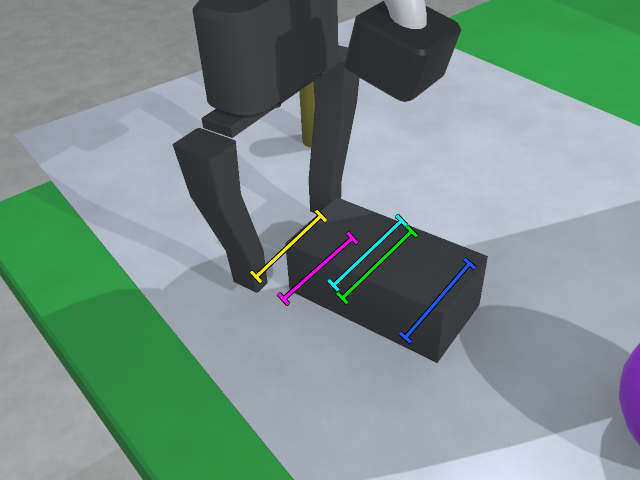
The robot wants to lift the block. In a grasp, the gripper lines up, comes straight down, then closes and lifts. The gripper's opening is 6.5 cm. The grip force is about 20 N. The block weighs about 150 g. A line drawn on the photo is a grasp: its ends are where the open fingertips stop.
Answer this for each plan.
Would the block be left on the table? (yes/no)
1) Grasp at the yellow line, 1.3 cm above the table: yes
